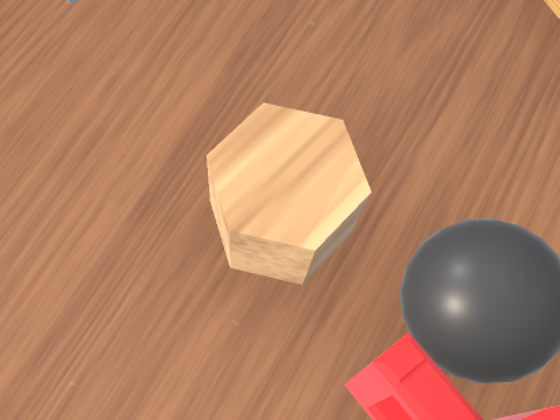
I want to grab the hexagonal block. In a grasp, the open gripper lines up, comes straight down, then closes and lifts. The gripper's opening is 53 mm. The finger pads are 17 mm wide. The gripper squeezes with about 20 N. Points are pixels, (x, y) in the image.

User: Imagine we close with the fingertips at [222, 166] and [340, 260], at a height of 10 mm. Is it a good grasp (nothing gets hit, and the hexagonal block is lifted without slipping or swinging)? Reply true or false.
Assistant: true
